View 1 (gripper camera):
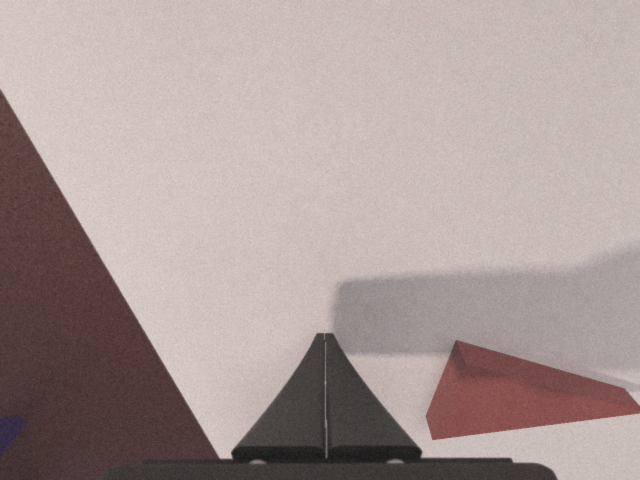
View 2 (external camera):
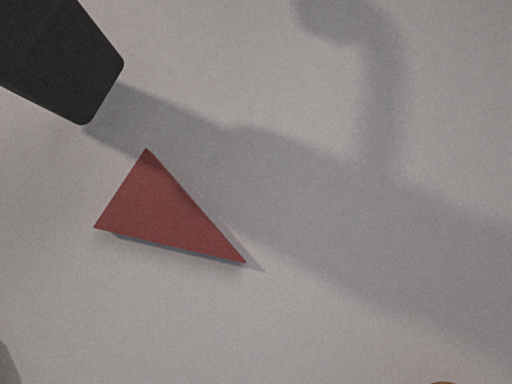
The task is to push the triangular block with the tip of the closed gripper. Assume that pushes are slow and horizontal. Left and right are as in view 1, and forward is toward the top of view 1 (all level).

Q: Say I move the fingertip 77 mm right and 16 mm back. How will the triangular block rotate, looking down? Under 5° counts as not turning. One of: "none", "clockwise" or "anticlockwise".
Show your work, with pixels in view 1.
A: The push goes from (324, 337) to (499, 363).
In view 1, it goes mostly right.
The center of mass is at (507, 395).
The push's line passes above the center of mass.
Pushing right, above the center of mass, turns it clockwise.
Answer: clockwise

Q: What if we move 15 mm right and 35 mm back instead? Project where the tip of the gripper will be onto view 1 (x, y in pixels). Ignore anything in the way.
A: (355, 388)

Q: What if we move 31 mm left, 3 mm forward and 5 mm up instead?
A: (248, 340)

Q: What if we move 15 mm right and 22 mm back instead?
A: (357, 372)

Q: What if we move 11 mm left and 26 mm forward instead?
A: (295, 289)
